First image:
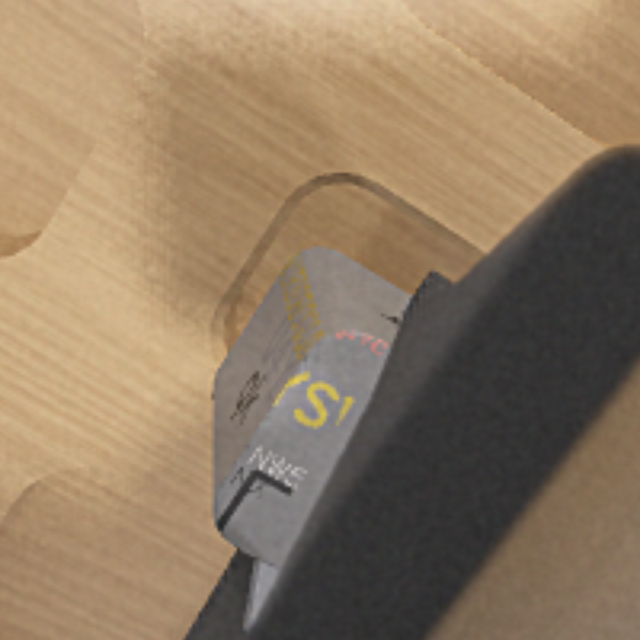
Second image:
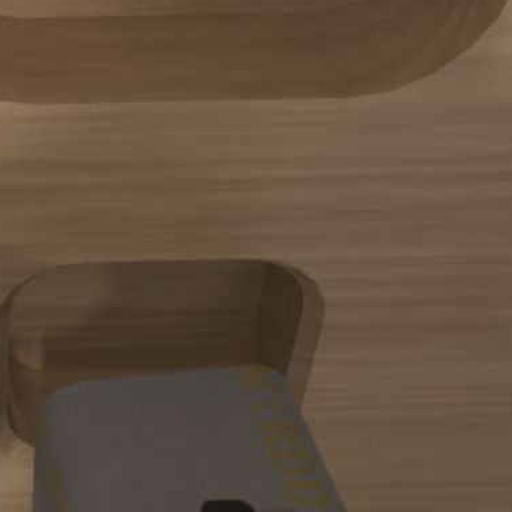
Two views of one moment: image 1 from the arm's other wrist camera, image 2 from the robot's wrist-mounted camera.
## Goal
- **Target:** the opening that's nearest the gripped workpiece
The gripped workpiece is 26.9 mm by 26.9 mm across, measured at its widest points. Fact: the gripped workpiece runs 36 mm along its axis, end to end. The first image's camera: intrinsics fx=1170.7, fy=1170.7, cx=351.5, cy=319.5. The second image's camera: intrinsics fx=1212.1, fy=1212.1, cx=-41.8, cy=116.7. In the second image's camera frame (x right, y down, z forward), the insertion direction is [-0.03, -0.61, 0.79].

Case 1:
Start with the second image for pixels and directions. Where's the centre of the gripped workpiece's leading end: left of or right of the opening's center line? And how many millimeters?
left, 1.3 mm
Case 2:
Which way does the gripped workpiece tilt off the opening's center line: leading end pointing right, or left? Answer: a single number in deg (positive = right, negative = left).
-6
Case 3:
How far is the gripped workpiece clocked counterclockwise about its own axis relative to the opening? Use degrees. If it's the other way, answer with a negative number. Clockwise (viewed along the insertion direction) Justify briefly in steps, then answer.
Across its leading end, its midline runs from (32, 472) to (276, 446)
Matched to the opening, that would run from (32, 472) to (276, 446)
So it's rolled about 0°
=> 0
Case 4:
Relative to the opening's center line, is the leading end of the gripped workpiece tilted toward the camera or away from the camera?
away
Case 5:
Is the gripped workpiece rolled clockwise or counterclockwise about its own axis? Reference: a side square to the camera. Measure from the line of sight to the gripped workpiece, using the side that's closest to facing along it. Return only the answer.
clockwise
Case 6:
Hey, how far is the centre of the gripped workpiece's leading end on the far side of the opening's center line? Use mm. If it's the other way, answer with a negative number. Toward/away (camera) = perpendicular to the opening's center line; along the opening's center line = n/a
+4.8
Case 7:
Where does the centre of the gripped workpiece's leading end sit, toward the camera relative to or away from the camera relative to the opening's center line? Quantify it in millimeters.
away, 4.8 mm
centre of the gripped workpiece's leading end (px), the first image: (337, 367)
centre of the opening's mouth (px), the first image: (359, 322)
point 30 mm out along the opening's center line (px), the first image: (362, 401)
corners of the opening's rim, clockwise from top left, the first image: (324, 164), (519, 289), (390, 467), (201, 353)
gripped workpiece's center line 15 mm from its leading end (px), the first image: (350, 409)
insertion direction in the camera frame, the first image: [-0.01, -0.30, 0.95]
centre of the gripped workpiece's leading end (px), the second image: (156, 459)
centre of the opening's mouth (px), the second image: (152, 375)
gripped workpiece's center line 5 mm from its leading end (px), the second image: (168, 497)
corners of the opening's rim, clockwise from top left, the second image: (12, 276), (319, 269), (272, 460), (6, 467)
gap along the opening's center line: 7.4 mm
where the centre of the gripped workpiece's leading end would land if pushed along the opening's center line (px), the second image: (145, 404)
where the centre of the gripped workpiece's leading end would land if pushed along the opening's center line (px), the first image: (337, 349)
